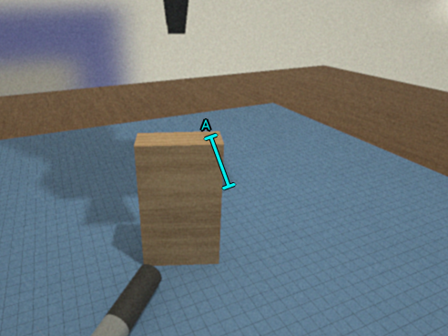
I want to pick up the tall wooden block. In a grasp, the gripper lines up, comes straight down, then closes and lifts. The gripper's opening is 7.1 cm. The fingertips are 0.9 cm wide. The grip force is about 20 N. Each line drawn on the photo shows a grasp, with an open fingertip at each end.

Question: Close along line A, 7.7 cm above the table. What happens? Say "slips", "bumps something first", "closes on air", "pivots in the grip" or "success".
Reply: success
